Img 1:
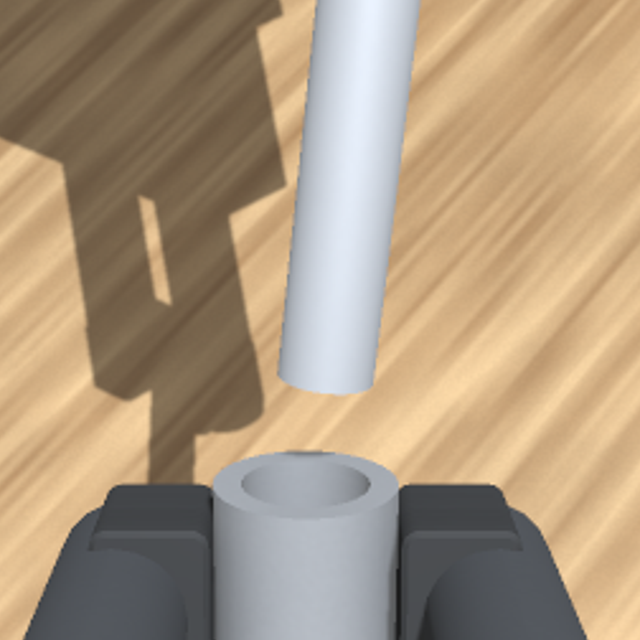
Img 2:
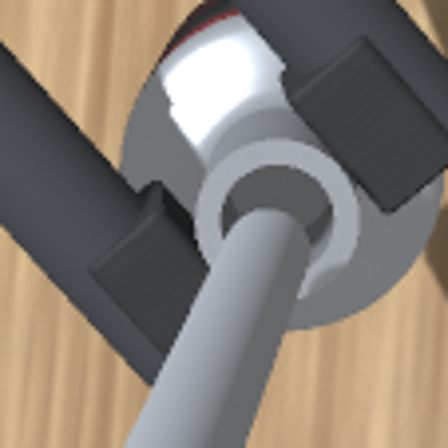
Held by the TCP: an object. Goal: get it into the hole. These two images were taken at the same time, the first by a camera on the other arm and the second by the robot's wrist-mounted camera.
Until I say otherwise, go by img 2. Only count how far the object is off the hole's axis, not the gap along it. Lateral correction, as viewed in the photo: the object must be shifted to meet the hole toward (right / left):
Right
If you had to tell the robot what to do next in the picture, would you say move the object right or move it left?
I'd say move it right.
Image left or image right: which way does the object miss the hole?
Image left
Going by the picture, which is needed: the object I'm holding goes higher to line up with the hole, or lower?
higher
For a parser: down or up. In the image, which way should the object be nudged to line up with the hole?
up
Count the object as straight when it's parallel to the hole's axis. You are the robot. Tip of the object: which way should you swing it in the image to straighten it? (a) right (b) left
b
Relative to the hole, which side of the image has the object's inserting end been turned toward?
Right
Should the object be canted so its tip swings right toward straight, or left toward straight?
Left
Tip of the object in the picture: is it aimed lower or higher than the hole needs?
higher
